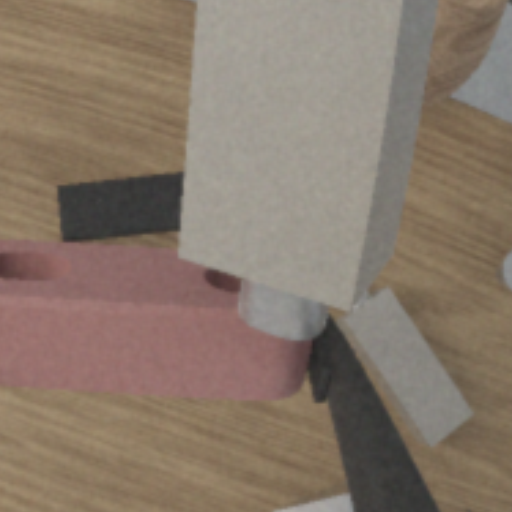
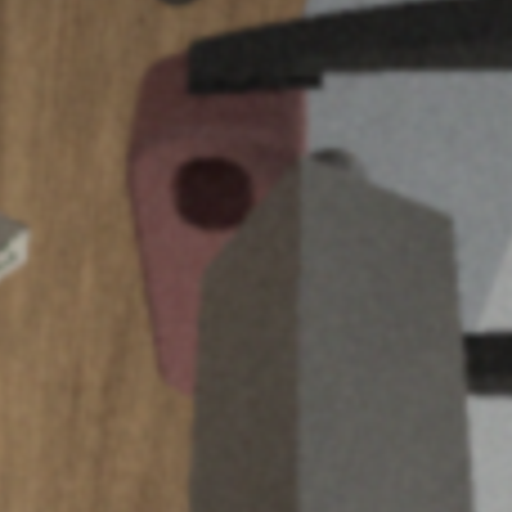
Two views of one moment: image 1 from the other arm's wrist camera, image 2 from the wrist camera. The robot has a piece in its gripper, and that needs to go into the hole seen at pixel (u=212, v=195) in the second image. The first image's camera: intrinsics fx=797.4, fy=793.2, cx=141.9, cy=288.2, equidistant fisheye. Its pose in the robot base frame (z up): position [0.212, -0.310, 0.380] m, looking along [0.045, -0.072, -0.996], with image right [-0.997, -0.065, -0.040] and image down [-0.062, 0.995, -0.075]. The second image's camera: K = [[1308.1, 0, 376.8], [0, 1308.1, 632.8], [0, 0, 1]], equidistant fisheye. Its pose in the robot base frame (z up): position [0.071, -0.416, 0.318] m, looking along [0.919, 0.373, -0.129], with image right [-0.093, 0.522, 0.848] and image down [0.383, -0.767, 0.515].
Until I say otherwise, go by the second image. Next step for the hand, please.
Twist the piece 31° anticlockwise, as seen from its rear end. Shift the piece 14.2 mm to the left and 4.5 mm away from the viewer. Then push it straight in.
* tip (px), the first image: [280, 320]
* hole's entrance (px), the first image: [247, 278]
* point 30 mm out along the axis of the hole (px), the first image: [269, 102]
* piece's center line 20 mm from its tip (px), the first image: [299, 196]
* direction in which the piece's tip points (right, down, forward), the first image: [-0.05, 0.87, 0.48]
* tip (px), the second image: [323, 181]
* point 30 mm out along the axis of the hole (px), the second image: [194, 380]
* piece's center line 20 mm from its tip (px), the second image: [324, 302]
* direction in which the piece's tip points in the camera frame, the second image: [-0.02, -0.92, 0.40]
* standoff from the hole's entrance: 0.6 mm
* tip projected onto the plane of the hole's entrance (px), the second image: [324, 178]
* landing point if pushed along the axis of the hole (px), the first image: [280, 323]
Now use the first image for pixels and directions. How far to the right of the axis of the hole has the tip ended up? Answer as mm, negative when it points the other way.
6.1
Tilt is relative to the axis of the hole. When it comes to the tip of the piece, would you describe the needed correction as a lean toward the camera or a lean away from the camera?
Toward
